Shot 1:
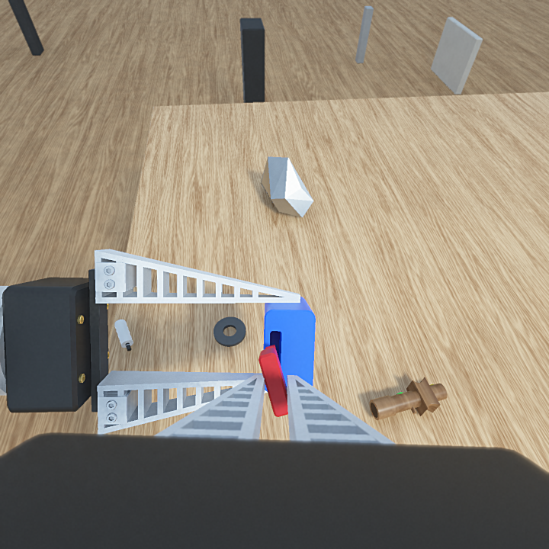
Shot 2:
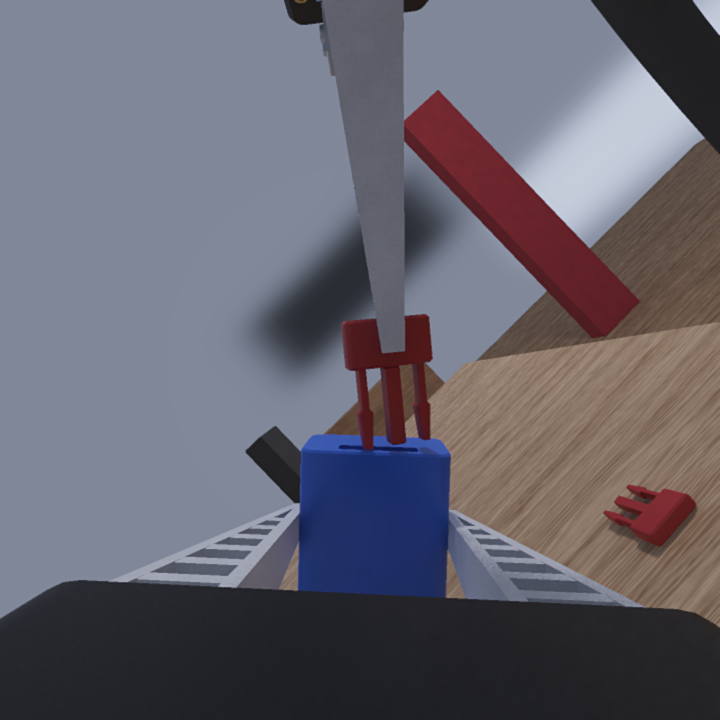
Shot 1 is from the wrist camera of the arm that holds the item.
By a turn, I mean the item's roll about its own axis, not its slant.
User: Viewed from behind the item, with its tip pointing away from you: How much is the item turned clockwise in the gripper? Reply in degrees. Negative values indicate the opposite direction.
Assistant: -17.7
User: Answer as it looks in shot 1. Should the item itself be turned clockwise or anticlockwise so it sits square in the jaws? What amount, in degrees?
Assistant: 17.7° clockwise
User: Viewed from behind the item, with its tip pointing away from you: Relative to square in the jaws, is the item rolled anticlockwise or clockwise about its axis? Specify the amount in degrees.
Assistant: 17.7° anticlockwise
